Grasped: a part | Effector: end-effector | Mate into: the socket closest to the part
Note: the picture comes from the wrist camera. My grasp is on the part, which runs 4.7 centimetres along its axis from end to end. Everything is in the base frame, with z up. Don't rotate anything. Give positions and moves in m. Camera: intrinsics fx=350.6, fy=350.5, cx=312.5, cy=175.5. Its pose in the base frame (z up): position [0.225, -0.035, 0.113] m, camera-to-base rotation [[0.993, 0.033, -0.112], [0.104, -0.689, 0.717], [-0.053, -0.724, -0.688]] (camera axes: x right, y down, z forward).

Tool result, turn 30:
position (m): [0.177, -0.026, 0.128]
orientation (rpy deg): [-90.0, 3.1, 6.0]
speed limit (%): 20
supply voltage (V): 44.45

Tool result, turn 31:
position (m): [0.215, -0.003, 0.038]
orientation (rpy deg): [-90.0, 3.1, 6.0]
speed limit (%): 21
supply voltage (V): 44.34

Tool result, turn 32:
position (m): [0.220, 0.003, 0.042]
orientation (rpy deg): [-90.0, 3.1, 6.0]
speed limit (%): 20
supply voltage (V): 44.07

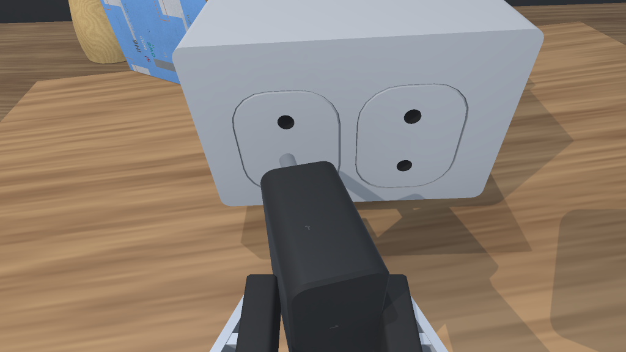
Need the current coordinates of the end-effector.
[0.220, 0.003, 0.042]

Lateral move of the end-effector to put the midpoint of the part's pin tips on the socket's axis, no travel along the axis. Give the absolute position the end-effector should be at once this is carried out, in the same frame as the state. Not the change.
[0.220, 0.003, 0.046]
